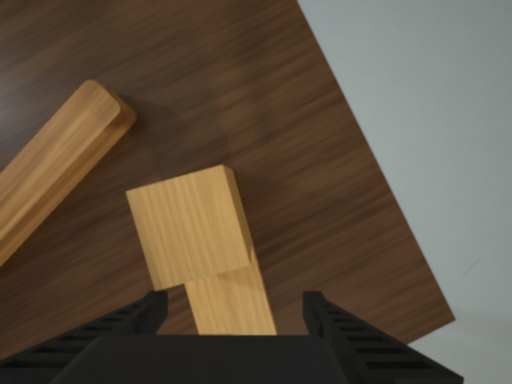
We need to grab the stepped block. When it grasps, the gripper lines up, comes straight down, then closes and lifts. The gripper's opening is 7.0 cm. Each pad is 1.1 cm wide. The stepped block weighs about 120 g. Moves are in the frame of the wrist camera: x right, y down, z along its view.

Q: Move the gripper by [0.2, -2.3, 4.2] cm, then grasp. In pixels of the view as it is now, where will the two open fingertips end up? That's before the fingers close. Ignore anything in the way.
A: [191, 243] and [294, 244]

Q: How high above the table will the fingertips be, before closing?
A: 1.2 cm

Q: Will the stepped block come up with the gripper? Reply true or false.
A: false
